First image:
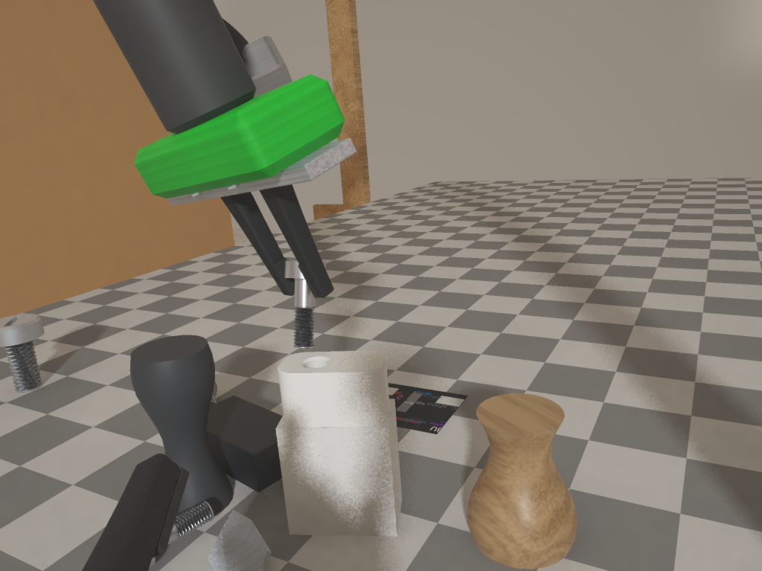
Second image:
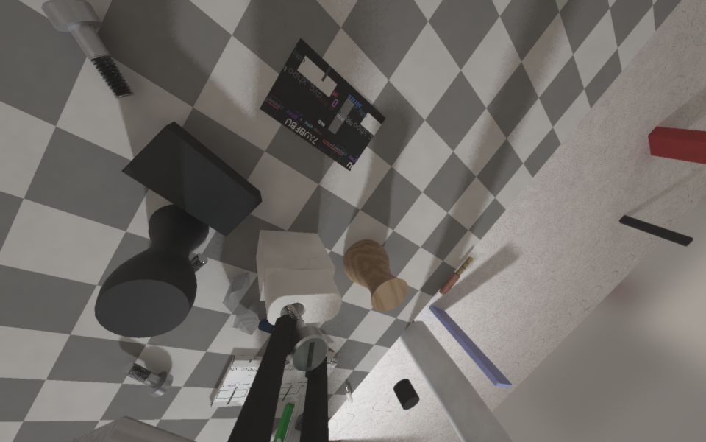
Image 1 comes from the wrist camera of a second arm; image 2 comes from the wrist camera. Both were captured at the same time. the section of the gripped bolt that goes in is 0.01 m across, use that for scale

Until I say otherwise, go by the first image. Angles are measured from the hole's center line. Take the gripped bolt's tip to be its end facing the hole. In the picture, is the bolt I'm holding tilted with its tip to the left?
Yes
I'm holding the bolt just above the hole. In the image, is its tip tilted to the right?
No
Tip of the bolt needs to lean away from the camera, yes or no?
Yes
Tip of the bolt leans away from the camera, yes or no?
No
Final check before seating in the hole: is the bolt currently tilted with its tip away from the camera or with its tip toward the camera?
It is tilted with its tip 14° toward the camera.
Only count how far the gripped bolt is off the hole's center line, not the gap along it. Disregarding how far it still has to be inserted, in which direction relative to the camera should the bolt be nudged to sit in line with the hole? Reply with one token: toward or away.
toward
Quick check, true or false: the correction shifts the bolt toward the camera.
True
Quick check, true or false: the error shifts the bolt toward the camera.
False
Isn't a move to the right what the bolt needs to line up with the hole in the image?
Yes
